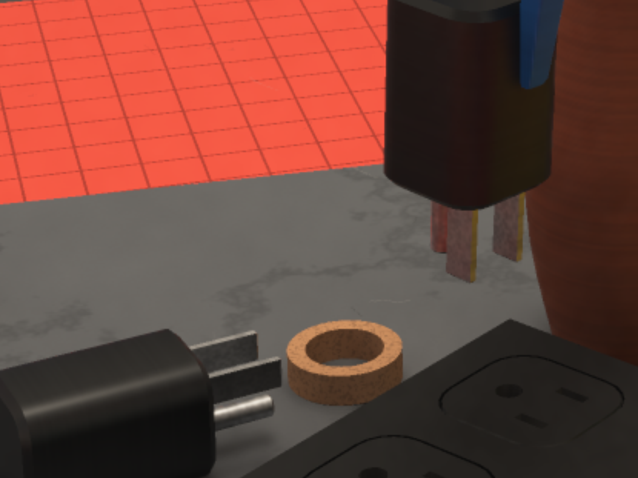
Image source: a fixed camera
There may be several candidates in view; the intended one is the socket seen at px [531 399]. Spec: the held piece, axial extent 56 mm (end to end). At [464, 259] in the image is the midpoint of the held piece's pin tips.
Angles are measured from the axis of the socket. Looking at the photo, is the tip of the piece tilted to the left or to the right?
To the left.
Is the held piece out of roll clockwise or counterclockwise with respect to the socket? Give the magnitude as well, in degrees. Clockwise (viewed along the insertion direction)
Clockwise, 3 degrees
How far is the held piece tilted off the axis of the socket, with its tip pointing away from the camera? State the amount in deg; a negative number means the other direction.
-1
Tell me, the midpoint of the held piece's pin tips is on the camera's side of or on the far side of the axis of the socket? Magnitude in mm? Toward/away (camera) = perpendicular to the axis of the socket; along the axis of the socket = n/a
Camera's side, 7 mm
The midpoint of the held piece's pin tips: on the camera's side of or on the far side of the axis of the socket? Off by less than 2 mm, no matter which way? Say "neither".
Camera's side
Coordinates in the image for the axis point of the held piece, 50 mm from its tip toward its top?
[472, 13]
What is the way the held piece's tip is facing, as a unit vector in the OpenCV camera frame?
[-0.06, 0.94, 0.32]
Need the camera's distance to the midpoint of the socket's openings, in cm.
53.0 cm
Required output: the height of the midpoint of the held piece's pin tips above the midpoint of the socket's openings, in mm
35 mm
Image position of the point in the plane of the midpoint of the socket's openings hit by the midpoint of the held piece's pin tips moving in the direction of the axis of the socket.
[466, 419]
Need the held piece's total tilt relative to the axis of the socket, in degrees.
3 degrees
